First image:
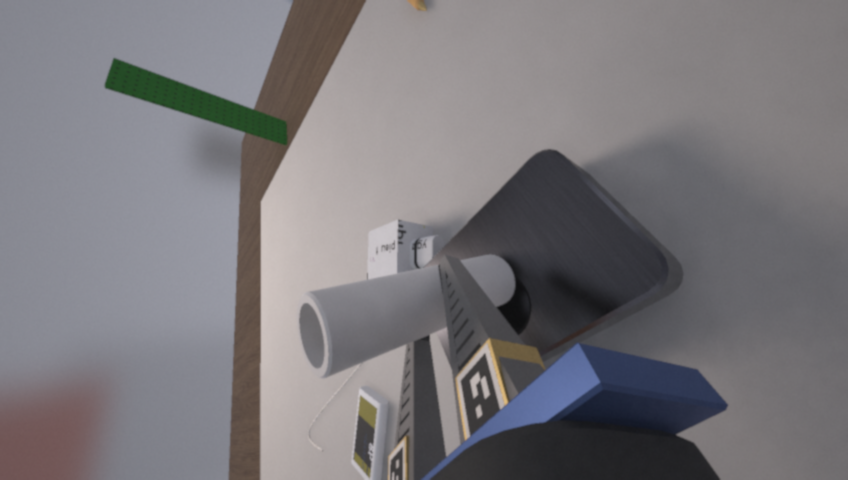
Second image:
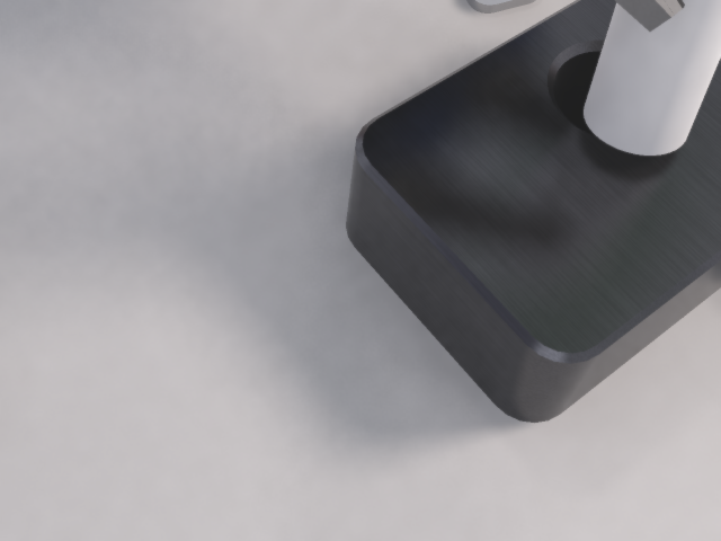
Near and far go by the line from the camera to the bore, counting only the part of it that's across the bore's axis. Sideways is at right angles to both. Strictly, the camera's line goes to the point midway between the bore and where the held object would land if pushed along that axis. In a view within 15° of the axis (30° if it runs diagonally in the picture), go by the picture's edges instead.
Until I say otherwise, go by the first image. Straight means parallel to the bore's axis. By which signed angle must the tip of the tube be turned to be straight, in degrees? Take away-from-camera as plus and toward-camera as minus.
+2°
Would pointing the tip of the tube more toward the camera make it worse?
Yes
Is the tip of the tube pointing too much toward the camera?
Yes
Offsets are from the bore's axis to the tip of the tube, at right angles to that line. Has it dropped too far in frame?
No
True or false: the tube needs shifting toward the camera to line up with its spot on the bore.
True
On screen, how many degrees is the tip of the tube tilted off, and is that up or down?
12°, up
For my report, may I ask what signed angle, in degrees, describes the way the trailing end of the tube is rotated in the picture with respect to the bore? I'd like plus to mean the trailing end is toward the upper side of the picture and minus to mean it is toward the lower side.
-12°
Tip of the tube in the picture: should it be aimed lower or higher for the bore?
lower
